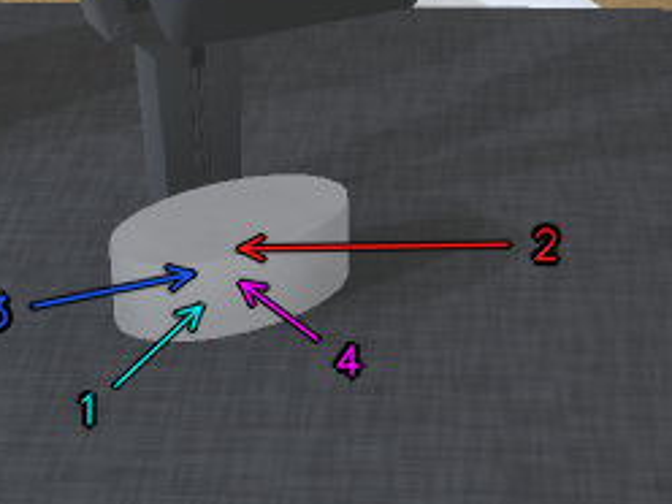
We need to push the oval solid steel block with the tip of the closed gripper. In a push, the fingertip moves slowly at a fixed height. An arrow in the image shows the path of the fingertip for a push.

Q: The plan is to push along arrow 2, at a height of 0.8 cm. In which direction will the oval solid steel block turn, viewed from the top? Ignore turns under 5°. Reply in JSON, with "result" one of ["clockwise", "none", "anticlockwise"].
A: {"result": "anticlockwise"}
